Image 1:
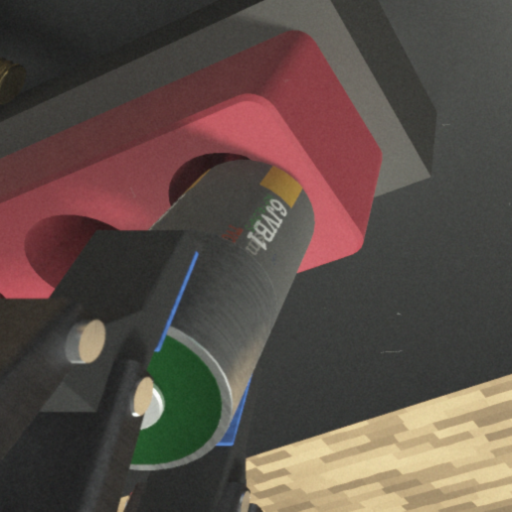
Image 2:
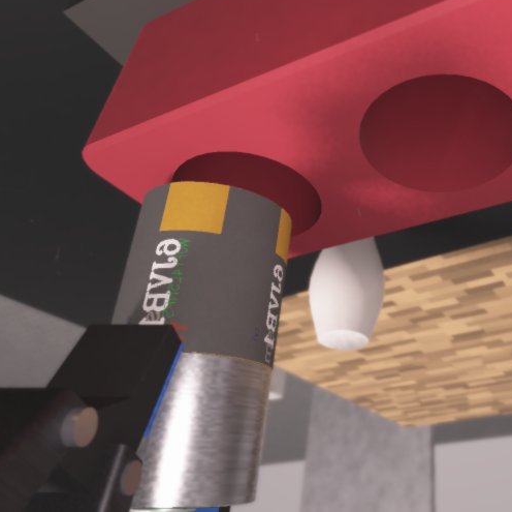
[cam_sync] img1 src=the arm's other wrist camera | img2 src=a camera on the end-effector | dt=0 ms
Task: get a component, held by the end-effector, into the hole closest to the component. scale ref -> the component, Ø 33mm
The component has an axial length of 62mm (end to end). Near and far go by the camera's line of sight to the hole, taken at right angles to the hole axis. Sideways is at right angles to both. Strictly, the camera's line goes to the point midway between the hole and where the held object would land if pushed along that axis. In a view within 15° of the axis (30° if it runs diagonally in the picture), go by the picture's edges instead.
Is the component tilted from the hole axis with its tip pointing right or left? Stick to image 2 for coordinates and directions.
Left
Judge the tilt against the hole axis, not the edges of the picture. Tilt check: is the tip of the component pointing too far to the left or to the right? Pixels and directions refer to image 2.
left
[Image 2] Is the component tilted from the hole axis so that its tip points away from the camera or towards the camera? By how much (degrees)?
10° towards
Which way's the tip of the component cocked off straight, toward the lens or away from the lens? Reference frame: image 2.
Toward
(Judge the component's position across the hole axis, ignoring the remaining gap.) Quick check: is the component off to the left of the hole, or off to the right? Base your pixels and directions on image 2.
It's off to the left.
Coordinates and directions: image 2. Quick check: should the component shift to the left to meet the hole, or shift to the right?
It should shift to the right.
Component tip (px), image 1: (252, 216)
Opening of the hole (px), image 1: (234, 206)
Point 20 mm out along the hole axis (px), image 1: (205, 258)
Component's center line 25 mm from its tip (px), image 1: (215, 271)
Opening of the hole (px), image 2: (249, 200)
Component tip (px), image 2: (220, 214)
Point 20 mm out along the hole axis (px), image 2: (232, 272)
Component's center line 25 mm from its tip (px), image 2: (200, 317)
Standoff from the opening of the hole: 4.1 mm
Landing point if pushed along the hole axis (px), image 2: (224, 200)
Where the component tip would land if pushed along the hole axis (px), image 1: (256, 207)
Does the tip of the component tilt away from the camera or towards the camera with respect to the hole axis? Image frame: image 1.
Away
